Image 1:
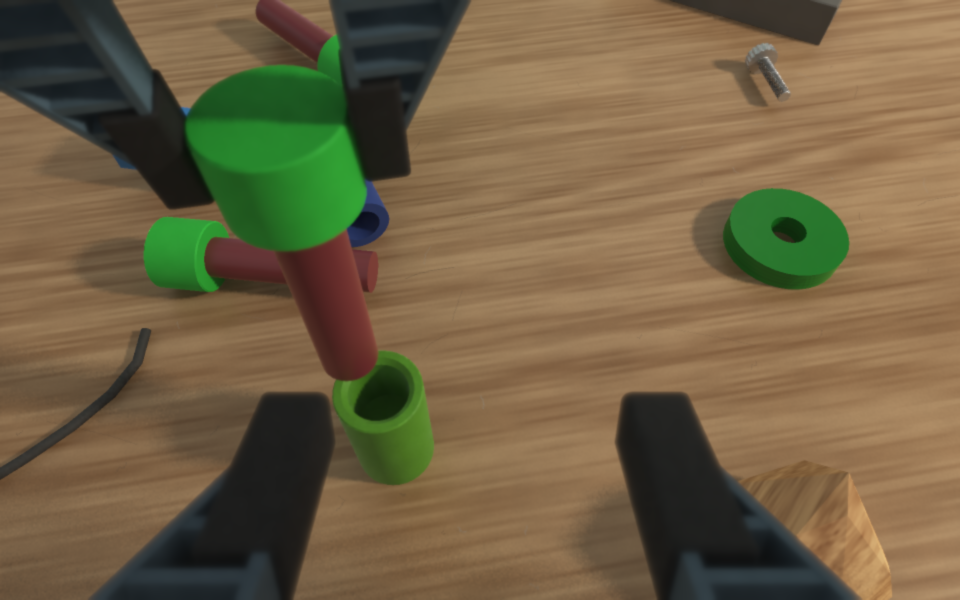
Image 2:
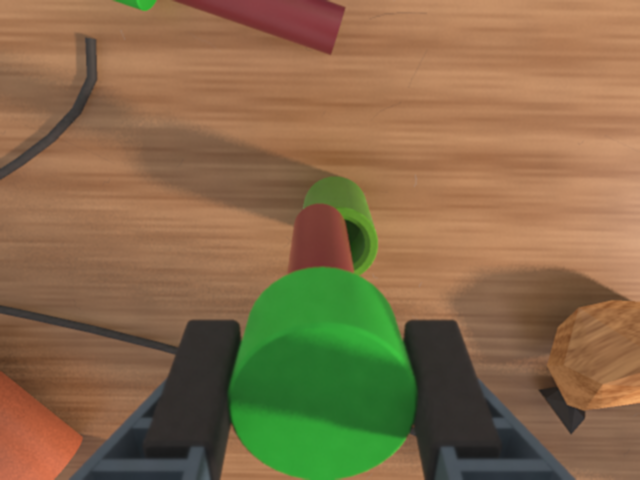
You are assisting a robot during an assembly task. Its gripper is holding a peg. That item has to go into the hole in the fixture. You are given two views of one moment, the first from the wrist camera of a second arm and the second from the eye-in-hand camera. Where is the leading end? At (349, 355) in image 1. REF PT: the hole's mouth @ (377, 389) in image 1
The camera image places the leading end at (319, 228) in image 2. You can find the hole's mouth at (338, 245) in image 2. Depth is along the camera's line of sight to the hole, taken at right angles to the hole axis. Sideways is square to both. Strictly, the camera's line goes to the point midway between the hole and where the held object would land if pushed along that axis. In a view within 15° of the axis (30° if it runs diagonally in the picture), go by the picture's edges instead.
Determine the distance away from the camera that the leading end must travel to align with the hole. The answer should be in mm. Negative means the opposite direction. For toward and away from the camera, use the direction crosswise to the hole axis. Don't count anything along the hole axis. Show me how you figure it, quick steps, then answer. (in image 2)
Image 2: leading end at (319, 228), hole at (338, 245)
Image 1: leading end at (349, 355), hole at (377, 389)
Let g be the gap along the axis, d the offset away from image 2's camera, and s the offset to the right in image 2
s ≈ -5.5 mm
In image 2 it looks -5.5 mm out along the axis: 0.35 g + 0.93 d + 0.05 s = -5.5
In image 1 it looks 11.1 mm out along the axis: 0.46 g - 0.88 d - 0.12 s = 11.1
Solving: g = 6.9 mm, d = -8.2 mm
Answer: 8.2
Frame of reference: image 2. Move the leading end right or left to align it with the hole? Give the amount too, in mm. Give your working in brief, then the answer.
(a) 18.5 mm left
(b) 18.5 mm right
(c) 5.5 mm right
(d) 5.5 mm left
Leading end at (319, 228), hole at (338, 245)
Gap along the axis ≈ 6.9 mm
Pushed straight in, it lands at (319, 221)
Its miss has a component of 17.7 px left
Scale that way ≈ 3.2 px/mm
Offset = 17.7 / 3.2 = 5.5 mm
Answer: c
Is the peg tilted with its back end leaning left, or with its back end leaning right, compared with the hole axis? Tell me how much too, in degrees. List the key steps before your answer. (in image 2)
Leading end at (319, 228)
50 mm back along its center line: (321, 306)
If it were straight, that would be at (318, 307)
The difference has a component of 2.7 px right
At about 4.97 px/mm, that's 2.7 / 4.97 = 0.5 mm
Its back end leans asin(0.5 / 50) = 1° that way, so its leading end points left
Answer: 1° right
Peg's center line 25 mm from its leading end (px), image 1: (332, 304)
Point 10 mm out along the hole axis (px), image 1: (372, 372)
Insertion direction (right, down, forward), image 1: [0.01, 0.57, 0.82]
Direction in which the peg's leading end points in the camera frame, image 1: [0.00, 0.57, 0.82]
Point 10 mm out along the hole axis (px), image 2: (339, 257)
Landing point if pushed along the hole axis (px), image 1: (354, 367)
